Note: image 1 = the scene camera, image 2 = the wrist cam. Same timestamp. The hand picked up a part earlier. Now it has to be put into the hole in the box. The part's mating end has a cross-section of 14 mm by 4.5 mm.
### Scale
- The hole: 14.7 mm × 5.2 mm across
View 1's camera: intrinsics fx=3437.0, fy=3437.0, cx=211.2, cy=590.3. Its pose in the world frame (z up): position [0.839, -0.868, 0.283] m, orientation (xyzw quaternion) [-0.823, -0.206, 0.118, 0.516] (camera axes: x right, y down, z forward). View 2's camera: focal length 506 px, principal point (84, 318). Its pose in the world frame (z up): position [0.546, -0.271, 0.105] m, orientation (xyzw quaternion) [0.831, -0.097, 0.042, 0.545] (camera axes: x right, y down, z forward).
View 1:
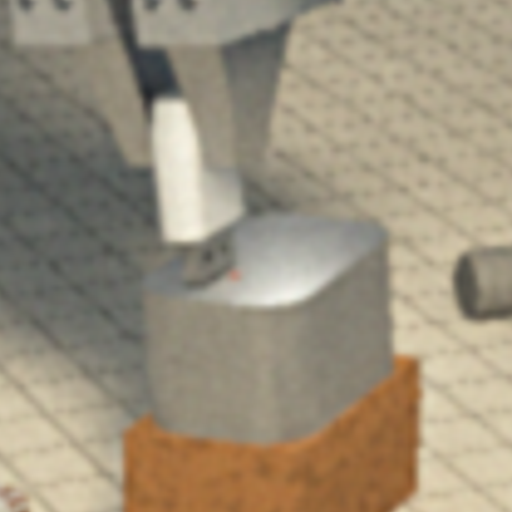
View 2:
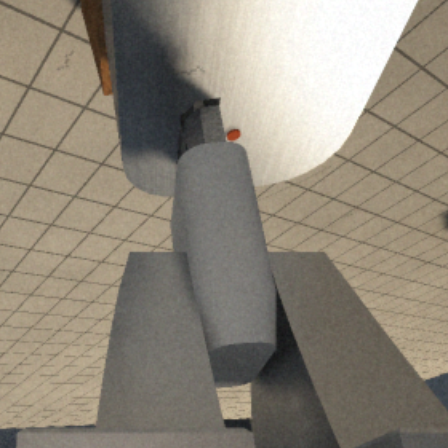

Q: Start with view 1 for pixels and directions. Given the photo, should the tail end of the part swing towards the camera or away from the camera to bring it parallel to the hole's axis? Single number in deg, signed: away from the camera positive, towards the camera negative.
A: -2

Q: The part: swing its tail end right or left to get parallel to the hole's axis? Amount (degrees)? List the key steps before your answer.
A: Leading end at (208, 273)
20 mm back along its center line: (197, 169)
If it were straight, that would be at (200, 170)
The difference has a component of 3.6 px left
At about 5.42 px/mm, that's 3.6 / 5.42 = 0.7 mm
Its tail end leans asin(0.7 / 20) = 2° that way, so its leading end points right
Answer: 2° right

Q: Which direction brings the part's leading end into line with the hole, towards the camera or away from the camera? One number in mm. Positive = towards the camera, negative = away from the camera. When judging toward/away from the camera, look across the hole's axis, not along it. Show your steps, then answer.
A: View 1: leading end at (208, 273), hole at (208, 274)
View 2: leading end at (196, 142), hole at (196, 139)
Let g be the gap along the axis, d the offset away from view 1's camera, and s the offset to the right in view 1
s ≈ -0.2 mm
In view 1 it looks 0.2 mm out along the axis: 0.95 g + 0.31 d = 0.2
In view 2 it looks 0.5 mm out along the axis: 0.76 g - 0.62 d - 0.18 s = 0.5
Solving: g = 0.3 mm, d = -0.4 mm
Answer: -0.4

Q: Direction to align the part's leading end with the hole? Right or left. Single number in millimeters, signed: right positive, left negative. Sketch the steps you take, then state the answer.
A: Leading end at (208, 273), hole at (208, 274)
Gap along the axis ≈ 0.3 mm
Pushed straight in, it lands at (208, 275)
Its miss has a component of 0.9 px left
Scale that way ≈ 5.36 px/mm
Offset = 0.9 / 5.36 = 0.2 mm
Answer: 0.2

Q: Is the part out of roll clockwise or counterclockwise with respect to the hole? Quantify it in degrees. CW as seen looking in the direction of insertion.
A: 2° clockwise
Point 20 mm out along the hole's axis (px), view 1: (201, 171)
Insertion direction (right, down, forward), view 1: [0.07, 0.91, 0.40]
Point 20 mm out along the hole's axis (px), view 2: (221, 256)
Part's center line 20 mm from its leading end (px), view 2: (215, 259)
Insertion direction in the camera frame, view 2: [-0.08, -0.91, 0.40]
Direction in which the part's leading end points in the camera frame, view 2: [-0.03, -0.91, 0.41]
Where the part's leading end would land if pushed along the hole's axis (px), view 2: (196, 141)

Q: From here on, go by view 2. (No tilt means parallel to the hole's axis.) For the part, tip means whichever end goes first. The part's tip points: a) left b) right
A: b

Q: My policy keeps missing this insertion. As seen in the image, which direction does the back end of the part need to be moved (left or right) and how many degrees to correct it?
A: Right, 2 degrees
